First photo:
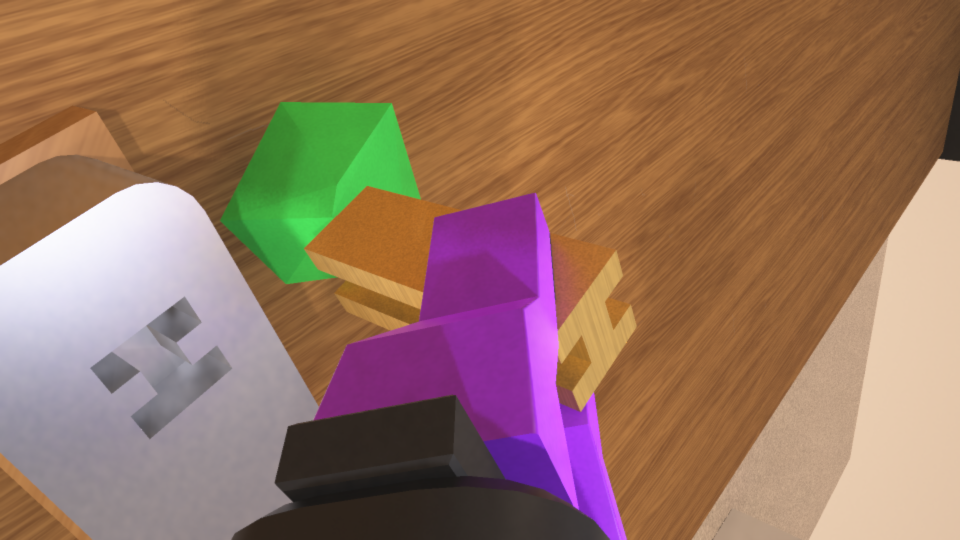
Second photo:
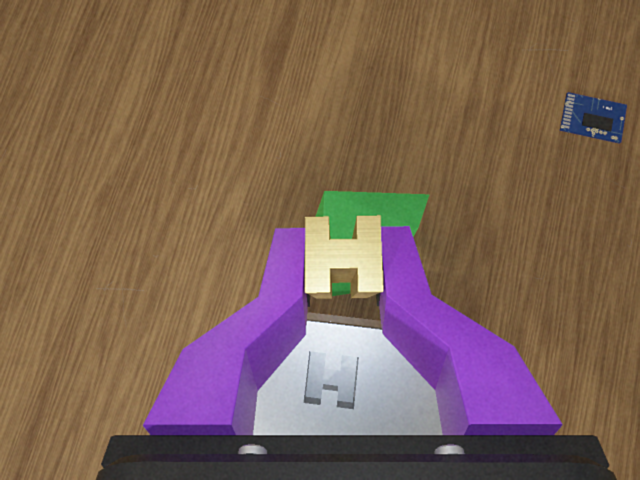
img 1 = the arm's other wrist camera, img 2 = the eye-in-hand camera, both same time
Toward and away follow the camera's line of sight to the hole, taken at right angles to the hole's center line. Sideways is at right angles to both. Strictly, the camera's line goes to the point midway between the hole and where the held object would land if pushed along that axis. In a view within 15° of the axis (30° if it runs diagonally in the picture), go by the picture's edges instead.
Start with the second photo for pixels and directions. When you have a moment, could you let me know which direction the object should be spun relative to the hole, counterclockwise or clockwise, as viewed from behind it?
Clockwise

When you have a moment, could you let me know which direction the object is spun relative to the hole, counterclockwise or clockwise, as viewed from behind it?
Counterclockwise

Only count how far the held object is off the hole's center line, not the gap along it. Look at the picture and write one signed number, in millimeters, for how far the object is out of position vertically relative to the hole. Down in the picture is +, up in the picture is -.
-41.0 mm

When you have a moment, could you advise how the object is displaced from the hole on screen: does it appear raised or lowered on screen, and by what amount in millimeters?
Raised, 41.0 mm

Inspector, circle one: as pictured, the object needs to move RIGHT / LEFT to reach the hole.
Left

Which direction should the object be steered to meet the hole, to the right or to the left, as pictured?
It should be steered to the left.
